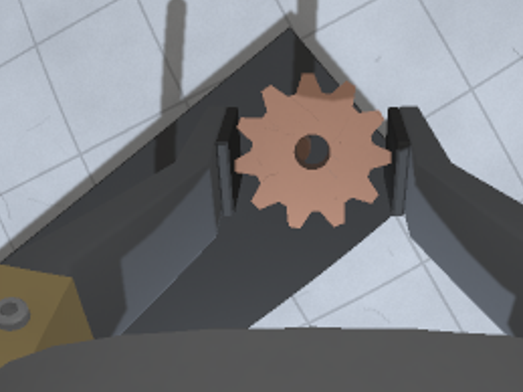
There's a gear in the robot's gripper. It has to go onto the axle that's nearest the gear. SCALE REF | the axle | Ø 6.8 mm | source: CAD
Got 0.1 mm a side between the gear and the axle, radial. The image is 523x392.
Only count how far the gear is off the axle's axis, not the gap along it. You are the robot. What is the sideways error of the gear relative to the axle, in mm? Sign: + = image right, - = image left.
+3.9 mm
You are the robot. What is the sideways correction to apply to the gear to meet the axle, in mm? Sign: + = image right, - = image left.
-3.9 mm
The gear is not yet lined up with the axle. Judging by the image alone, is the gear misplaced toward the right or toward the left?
Toward the right
